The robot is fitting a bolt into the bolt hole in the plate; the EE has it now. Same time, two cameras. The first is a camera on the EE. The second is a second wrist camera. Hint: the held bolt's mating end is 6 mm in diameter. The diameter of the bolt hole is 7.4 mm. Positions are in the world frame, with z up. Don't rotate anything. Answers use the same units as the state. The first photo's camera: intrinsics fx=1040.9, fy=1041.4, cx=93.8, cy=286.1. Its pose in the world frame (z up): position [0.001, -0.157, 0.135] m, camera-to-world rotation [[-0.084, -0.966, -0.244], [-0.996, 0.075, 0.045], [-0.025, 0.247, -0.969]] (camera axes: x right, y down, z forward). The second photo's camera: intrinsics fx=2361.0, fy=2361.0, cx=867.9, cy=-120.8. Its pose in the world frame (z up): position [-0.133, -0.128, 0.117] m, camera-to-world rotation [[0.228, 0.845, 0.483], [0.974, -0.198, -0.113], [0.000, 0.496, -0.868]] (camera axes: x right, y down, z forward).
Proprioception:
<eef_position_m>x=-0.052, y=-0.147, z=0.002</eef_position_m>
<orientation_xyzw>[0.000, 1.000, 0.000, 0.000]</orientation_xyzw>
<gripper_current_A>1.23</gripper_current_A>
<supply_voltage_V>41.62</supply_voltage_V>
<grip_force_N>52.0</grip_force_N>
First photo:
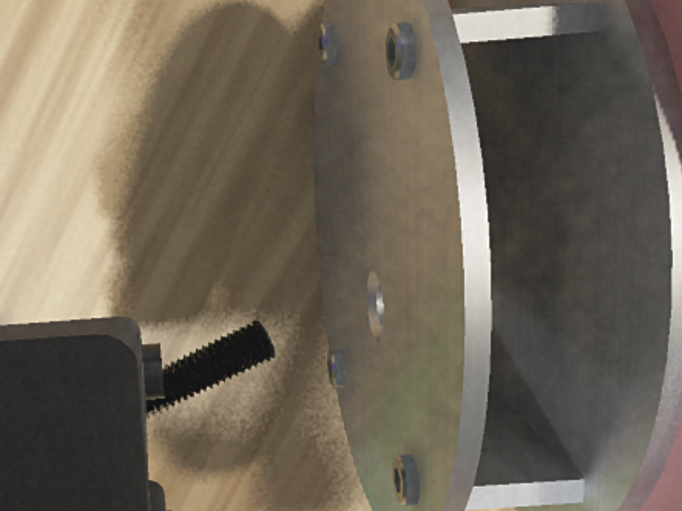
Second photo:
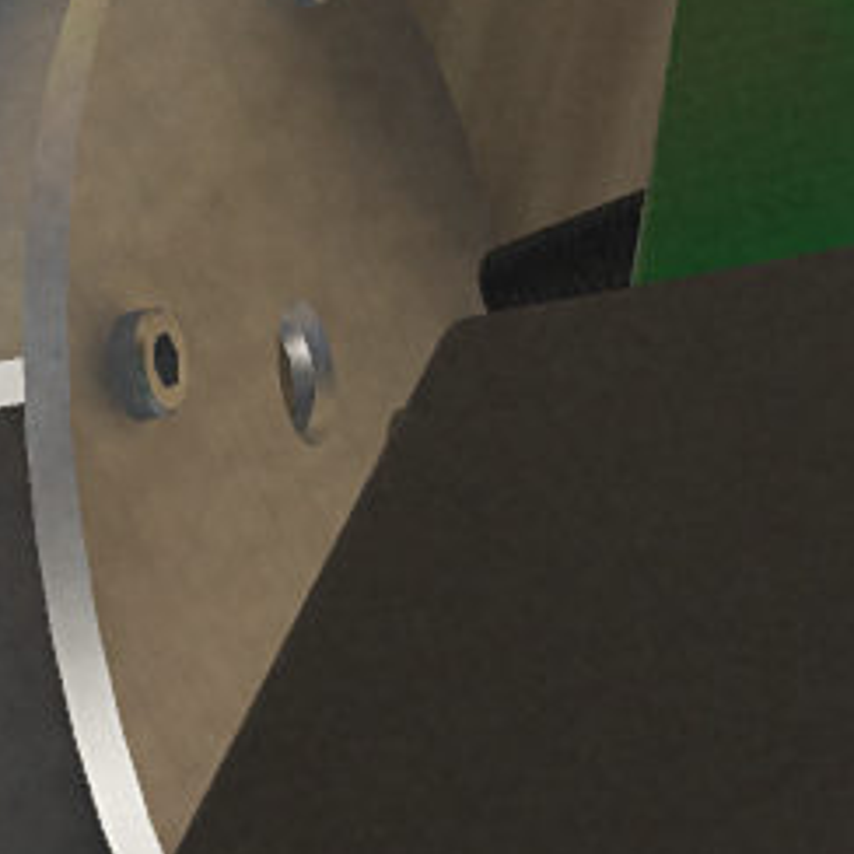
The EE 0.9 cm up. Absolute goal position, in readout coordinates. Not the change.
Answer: x=-0.052, y=-0.147, z=0.011

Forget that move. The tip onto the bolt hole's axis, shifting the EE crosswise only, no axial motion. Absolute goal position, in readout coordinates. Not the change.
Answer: x=-0.048, y=-0.147, z=0.002
